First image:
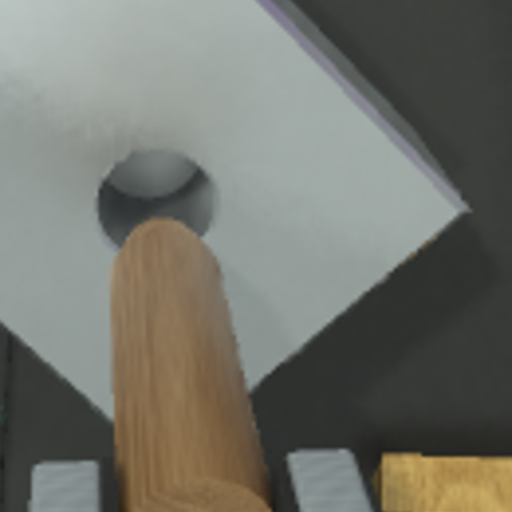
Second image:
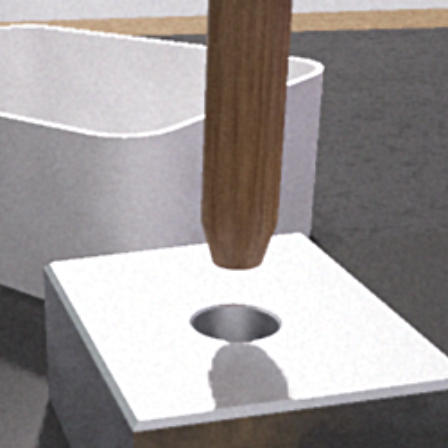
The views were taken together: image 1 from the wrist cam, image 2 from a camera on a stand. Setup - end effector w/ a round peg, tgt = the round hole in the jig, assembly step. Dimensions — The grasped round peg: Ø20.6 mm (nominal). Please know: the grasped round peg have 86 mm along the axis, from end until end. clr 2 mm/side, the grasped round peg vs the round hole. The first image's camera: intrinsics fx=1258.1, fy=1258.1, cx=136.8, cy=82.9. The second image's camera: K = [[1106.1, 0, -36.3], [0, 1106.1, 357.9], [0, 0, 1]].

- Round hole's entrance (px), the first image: (156, 207)
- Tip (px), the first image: (161, 251)
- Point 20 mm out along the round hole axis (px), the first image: (161, 249)
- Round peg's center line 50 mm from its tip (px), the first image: (179, 392)
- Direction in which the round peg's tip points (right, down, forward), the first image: [-0.04, -0.31, 0.95]
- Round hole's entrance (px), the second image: (235, 321)
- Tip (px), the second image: (237, 261)
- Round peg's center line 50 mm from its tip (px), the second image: (246, 81)
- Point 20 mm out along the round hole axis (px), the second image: (238, 256)
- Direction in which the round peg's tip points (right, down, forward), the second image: [0.07, 0.89, 0.46]
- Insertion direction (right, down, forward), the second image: [0.07, 0.89, 0.46]
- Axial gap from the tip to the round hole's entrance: 19 mm
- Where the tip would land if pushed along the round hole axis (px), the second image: (234, 323)
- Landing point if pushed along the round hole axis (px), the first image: (156, 211)
